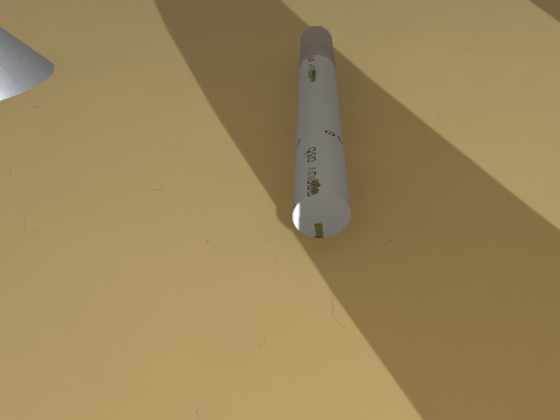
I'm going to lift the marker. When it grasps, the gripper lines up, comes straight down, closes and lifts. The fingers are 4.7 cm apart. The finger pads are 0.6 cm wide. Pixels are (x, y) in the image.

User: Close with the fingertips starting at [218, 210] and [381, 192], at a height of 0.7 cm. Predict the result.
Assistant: It's held firmly, and lifts cleanly.
